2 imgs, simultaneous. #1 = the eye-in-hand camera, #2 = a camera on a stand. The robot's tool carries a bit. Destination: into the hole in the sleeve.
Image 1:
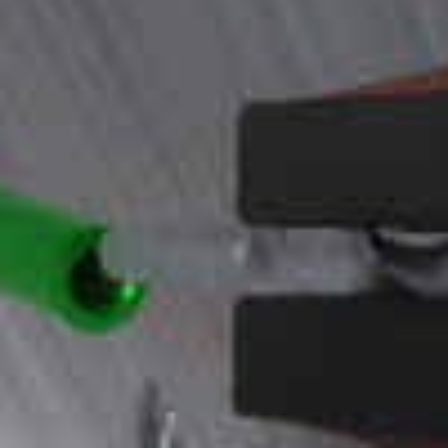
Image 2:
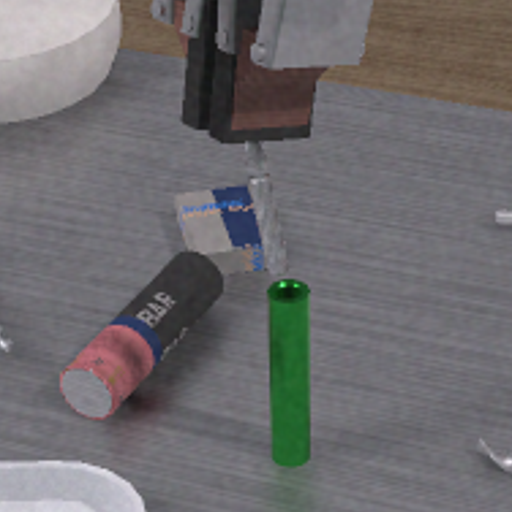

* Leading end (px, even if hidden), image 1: (122, 252)
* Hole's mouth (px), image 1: (101, 279)
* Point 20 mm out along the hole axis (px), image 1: (207, 324)
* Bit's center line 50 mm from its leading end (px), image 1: (425, 264)
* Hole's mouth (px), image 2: (288, 291)
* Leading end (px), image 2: (279, 271)
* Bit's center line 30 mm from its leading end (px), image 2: (257, 170)
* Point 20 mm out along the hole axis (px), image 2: (287, 227)
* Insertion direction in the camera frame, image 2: [0.03, 0.77, 0.63]
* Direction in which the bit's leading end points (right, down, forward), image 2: [0.20, 0.81, 0.55]
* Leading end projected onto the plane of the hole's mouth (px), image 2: (279, 285)
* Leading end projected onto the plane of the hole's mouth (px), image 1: (101, 244)
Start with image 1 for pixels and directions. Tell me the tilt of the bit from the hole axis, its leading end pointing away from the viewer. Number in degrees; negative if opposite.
8
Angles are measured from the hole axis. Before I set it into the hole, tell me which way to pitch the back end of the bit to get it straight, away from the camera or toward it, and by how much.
Away from the camera by 8°
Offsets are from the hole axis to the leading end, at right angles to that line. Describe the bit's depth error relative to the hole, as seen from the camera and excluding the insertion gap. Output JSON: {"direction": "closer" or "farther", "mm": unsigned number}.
{"direction": "closer", "mm": 2}
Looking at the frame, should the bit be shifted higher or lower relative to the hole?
Lower
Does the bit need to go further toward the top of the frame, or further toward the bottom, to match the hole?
Further toward the bottom
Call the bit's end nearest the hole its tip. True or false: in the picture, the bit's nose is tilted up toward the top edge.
False
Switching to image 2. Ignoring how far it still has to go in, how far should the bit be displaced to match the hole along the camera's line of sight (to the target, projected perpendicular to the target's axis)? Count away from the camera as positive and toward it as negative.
-3 mm
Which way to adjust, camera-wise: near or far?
Near.
